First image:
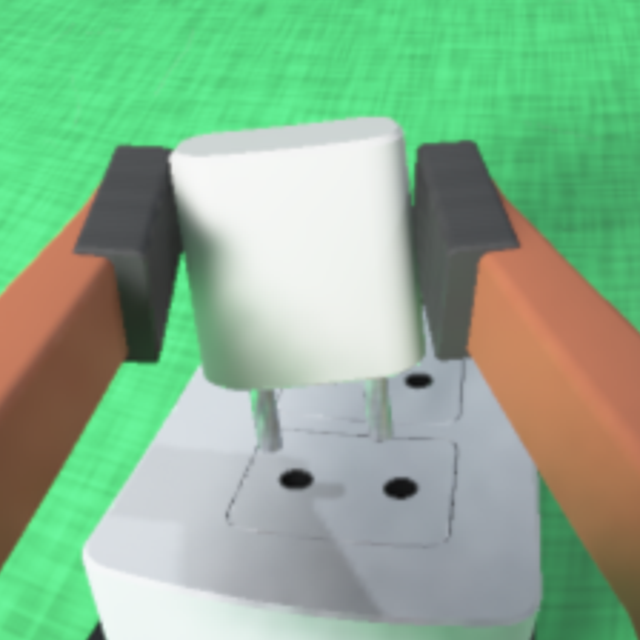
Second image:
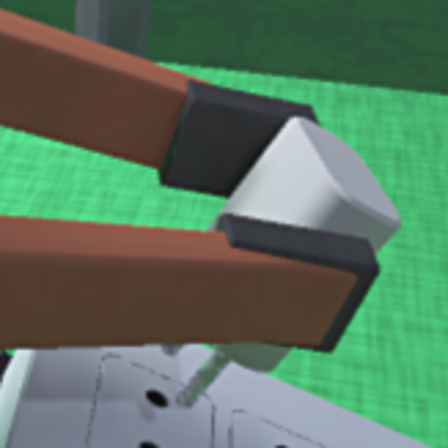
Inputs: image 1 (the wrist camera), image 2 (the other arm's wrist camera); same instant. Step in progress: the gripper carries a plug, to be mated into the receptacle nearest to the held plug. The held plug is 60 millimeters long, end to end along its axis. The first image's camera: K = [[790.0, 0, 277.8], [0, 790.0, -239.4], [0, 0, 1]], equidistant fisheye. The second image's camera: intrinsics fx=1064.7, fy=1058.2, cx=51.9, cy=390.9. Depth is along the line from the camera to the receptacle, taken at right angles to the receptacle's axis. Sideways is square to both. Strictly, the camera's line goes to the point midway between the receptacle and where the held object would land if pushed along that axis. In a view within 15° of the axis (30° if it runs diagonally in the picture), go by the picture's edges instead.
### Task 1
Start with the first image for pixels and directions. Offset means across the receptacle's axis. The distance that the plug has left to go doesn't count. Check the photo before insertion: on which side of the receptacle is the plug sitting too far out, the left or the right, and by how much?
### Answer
The left, 3.8 mm

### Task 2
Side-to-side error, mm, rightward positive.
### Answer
-3.8 mm

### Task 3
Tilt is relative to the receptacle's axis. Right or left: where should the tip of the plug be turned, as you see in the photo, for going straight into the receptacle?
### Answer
left

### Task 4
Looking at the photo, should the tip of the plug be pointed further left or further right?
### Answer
It should be pointed further left.

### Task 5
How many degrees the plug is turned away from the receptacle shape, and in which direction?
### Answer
13° counterclockwise

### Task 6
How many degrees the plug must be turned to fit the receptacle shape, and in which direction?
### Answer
13° clockwise

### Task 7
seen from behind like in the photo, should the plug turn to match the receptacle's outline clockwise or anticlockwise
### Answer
clockwise

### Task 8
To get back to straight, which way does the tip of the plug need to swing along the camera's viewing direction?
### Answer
Away from the camera

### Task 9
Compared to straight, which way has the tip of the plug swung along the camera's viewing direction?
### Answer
Toward the camera
